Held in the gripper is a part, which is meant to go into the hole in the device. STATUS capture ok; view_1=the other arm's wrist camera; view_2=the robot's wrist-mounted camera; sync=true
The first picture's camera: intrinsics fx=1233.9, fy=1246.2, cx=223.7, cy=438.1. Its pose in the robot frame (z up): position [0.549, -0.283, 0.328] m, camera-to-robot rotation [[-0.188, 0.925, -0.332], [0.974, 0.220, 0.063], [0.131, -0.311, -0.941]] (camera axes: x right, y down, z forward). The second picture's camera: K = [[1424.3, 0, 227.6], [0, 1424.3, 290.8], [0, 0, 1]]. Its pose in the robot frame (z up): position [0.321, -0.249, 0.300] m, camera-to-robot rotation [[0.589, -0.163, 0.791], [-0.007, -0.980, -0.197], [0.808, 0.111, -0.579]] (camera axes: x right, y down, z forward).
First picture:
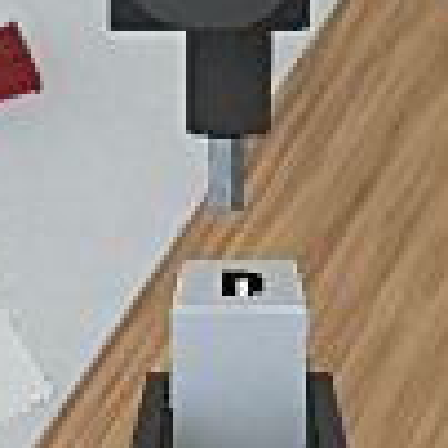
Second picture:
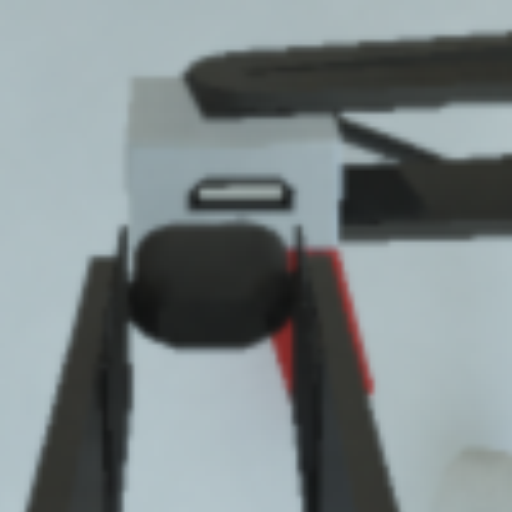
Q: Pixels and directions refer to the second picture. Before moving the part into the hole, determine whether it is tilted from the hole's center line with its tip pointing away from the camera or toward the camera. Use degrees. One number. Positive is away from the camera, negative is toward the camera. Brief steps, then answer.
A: If it were straight, the part would be seen about 22° from end-on
It's seen about 21° from end-on
Its back end leans 22 - 21 = 1° toward the camera, so its tip points away from the camera
=> 1
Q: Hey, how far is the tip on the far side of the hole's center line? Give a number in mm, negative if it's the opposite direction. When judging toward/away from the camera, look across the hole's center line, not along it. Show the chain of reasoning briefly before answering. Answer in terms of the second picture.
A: The second picture: tip at [210, 234], hole at [241, 194]
The first picture: tip at [225, 205], hole at [242, 283]
Let g be the gap along the axis, d the offset away from the second picture's camera, and s the offset to the right in the second picture
s ≈ -4.6 mm
In the second picture it looks 4.8 mm out along the axis: 0.36 g + 0.93 d + 0.03 s = 4.8
In the first picture it looks 9.8 mm out along the axis: 0.98 g - 0.02 d - 0.2 s = 9.8
Solving: g = 9.1 mm, d = 1.8 mm
=> 1.8
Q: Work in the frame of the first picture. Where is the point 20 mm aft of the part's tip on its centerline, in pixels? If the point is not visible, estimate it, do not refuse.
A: [228, 38]
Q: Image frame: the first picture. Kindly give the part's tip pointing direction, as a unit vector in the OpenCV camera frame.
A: [-0.02, 0.95, 0.31]
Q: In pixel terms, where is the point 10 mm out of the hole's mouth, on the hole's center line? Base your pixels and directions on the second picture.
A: [244, 221]
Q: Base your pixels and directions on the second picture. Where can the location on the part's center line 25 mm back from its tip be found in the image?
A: [211, 313]
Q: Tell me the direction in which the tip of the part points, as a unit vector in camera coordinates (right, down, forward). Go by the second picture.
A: [-0.01, -0.40, 0.92]
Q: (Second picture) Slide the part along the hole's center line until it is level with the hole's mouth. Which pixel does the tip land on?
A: [209, 209]
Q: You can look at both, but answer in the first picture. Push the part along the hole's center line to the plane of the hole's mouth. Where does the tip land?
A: [226, 276]
